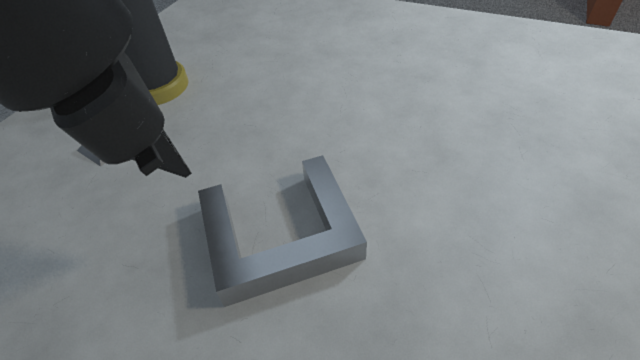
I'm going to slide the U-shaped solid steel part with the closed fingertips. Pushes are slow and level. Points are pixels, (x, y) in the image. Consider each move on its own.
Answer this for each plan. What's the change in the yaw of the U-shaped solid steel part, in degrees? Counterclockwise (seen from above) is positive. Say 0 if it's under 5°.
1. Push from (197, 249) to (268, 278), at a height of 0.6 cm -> 25
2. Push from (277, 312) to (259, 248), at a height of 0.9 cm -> -23
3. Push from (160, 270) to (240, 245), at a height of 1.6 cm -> 0
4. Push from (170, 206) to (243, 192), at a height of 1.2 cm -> -18
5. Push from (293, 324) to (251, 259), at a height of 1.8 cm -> -18
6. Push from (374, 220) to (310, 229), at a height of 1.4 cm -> 0
